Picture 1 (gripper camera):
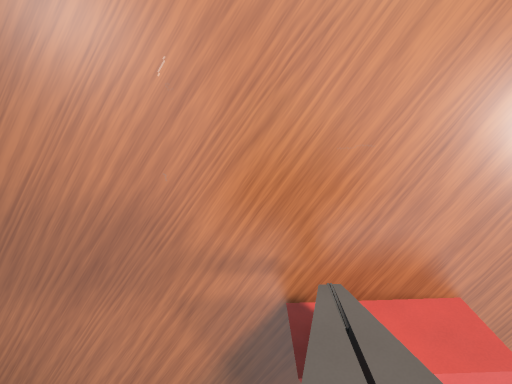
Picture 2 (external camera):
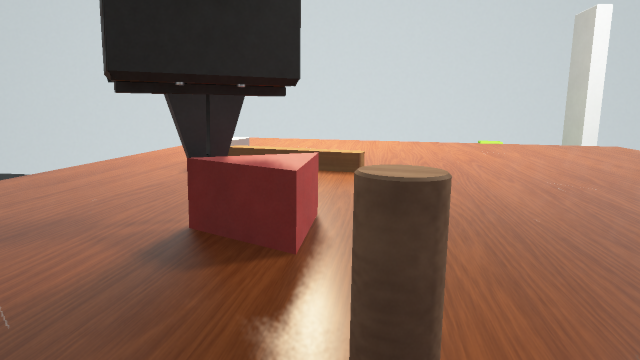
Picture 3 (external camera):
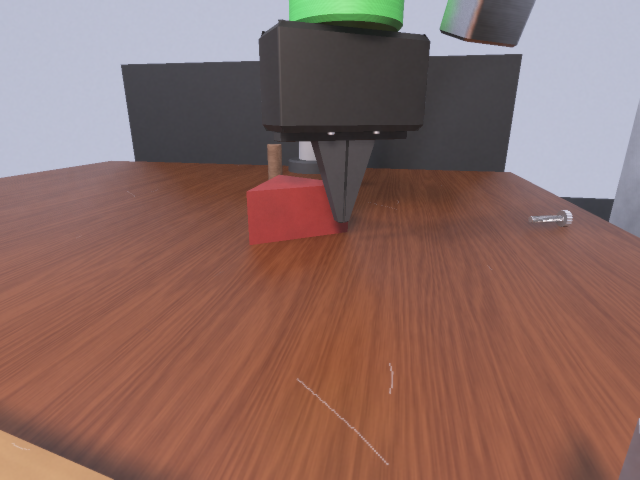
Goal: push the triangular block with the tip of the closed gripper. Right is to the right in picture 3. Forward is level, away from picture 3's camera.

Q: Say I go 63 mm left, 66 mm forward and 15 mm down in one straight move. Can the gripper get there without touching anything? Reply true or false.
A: false
